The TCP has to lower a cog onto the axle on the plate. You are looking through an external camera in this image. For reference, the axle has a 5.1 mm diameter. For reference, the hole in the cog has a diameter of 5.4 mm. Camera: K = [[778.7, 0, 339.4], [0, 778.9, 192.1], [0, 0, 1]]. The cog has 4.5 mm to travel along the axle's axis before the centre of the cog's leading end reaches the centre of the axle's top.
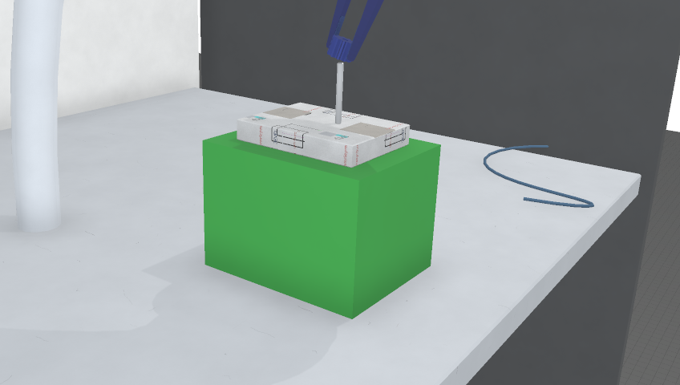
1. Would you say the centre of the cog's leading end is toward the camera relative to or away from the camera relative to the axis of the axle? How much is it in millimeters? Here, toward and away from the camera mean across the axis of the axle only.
Hard to tell from this view: somewhere between 5 mm toward and 14 mm away. A closer look or another angle would help.
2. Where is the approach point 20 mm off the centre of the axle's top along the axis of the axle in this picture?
(341, 37)
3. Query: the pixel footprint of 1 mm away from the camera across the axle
0.2
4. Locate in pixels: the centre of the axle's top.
(340, 62)
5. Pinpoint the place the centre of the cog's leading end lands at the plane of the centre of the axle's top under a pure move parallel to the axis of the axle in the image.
(338, 63)
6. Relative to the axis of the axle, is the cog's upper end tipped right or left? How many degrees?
Right, 17.8°
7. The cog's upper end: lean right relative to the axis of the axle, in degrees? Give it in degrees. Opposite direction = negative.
17.8
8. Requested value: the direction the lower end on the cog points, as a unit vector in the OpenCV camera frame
[-0.34, 0.88, 0.33]
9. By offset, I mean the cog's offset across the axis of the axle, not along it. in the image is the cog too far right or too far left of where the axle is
too far left
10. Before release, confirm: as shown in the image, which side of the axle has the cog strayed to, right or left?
Left
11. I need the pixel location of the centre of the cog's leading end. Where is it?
(338, 57)
